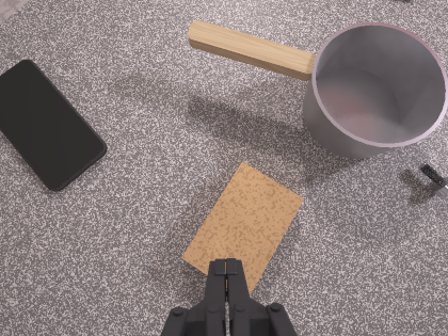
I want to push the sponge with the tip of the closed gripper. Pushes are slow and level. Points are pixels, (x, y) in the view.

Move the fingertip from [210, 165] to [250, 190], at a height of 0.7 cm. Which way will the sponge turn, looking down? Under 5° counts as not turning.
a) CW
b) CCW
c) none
a

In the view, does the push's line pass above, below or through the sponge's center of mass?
Above it

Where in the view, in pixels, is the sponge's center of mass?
[243, 228]
